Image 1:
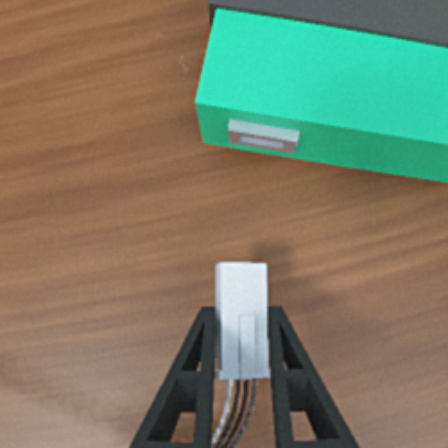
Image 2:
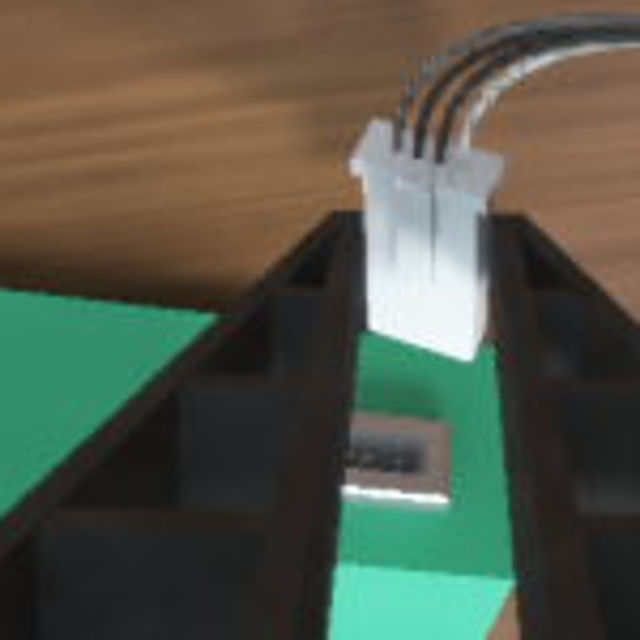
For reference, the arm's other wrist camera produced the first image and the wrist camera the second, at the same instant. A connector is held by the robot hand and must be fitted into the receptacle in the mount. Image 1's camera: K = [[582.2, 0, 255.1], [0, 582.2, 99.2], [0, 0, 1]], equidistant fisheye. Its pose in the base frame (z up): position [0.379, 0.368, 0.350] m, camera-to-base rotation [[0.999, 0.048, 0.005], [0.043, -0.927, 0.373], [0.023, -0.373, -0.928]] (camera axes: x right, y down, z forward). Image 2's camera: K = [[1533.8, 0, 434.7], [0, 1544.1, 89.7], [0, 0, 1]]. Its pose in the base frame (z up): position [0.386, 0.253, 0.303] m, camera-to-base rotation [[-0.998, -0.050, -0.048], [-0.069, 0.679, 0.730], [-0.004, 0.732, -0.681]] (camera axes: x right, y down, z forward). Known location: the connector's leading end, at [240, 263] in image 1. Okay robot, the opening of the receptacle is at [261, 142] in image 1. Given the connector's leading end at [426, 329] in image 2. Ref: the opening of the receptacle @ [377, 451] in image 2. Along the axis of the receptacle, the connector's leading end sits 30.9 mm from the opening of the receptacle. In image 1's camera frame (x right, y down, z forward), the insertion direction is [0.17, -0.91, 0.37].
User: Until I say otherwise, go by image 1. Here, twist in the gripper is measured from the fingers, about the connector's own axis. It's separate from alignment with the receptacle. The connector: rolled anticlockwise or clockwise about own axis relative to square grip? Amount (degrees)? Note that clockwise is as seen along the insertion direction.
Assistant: 21° clockwise
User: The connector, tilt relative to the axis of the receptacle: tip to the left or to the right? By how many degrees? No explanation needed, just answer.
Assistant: 11° left
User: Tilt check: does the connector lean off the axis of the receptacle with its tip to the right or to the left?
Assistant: Left
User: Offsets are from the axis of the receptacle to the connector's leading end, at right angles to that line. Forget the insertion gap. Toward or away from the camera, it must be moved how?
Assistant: Away from the camera
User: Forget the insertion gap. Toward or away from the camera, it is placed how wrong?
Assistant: Too much toward the camera
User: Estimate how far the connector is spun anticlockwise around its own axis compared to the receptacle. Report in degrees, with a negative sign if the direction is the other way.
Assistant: -21
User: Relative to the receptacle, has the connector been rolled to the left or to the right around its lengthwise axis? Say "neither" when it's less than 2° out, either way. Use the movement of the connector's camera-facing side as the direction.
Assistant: Right
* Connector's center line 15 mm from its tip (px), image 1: [241, 328]
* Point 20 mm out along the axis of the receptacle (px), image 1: [248, 220]
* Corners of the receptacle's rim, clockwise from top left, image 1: [239, 135], [285, 143], [283, 149], [239, 141]
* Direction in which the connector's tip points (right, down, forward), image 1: [-0.02, -0.93, 0.38]
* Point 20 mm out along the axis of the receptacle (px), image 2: [409, 357]
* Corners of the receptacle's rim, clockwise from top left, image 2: [330, 427], [426, 438], [425, 476], [328, 466]
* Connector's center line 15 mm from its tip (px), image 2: [427, 237]
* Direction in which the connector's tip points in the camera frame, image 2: [-0.01, 0.68, 0.74]
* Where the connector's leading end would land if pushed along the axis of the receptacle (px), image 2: [375, 480]
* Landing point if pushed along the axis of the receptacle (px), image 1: [263, 137]
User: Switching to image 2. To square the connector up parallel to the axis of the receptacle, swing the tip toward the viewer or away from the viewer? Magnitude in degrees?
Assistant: 3° toward
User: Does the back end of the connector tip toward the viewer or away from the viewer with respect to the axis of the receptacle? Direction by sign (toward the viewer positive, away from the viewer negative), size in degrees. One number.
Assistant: 3
